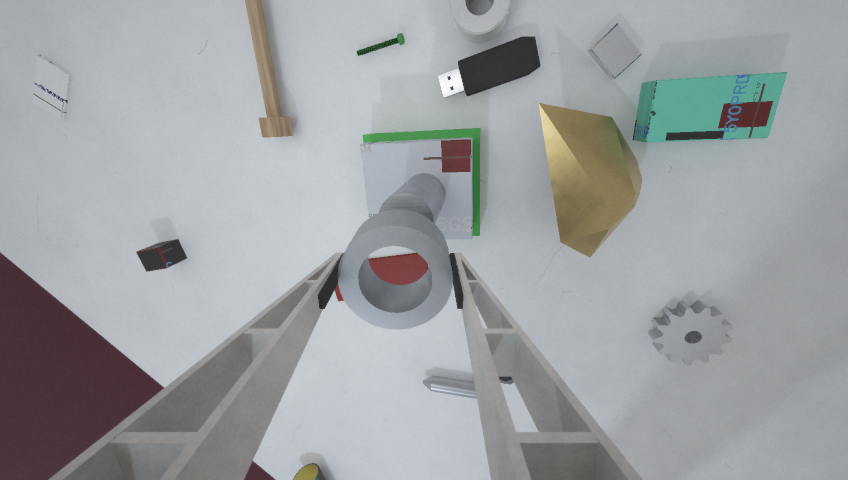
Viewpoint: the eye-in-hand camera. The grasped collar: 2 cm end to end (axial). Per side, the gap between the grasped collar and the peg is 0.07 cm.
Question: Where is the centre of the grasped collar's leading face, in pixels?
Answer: (399, 256)
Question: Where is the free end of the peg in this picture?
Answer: (405, 220)
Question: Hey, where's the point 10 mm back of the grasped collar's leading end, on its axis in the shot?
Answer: (397, 267)
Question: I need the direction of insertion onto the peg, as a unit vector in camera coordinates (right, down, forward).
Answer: [0.16, -0.35, 0.92]
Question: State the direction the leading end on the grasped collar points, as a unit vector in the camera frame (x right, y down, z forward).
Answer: [0.00, -0.34, 0.94]
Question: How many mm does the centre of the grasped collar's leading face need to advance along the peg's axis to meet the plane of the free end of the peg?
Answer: 11.3 mm
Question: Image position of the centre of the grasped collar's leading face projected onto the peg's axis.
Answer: (399, 229)
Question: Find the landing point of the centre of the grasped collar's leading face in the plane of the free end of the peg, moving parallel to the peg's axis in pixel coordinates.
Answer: (405, 246)
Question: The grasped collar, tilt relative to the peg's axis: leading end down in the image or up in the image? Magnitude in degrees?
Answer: Down, 1 degree
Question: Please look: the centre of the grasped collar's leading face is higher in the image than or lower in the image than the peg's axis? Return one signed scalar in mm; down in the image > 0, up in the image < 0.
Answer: 10.8
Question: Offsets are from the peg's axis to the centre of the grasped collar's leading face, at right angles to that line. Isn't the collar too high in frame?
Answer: No
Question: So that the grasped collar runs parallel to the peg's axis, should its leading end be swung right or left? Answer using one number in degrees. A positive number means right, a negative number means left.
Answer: 9
